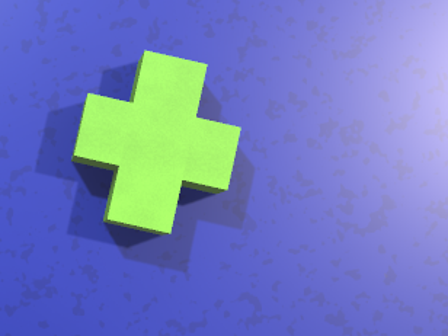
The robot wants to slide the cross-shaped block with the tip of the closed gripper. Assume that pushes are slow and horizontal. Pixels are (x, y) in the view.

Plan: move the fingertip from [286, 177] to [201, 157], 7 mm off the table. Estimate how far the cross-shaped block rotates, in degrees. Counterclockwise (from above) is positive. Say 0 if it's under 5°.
0
